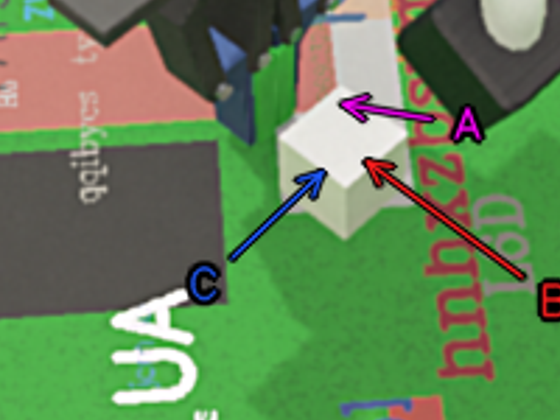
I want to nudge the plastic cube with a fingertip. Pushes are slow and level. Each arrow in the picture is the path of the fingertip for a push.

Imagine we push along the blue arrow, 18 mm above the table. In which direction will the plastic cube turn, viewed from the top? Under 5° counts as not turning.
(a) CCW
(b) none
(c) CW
b
